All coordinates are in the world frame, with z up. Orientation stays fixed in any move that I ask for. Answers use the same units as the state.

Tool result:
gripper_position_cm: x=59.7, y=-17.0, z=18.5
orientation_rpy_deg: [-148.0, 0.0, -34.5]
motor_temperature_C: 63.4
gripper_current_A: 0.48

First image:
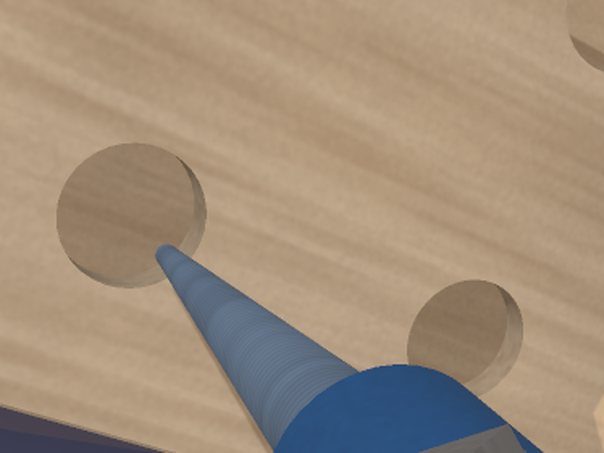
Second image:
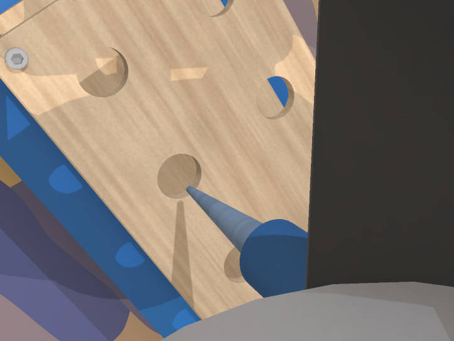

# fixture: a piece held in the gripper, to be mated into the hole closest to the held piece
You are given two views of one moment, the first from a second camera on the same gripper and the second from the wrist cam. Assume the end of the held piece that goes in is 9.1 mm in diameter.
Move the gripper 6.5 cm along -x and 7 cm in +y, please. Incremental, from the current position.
x=-6.5, y=7.0, z=0.0
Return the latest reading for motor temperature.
63.4 C
